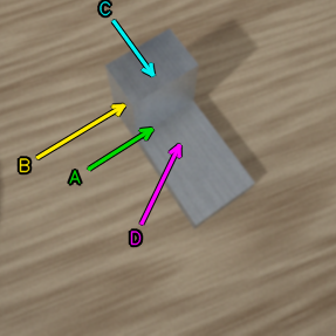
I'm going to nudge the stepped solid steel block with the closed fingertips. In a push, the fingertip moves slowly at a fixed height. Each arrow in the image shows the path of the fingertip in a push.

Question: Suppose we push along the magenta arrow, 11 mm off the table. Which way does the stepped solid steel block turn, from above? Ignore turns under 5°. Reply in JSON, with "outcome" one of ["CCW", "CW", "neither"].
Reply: {"outcome": "CCW"}
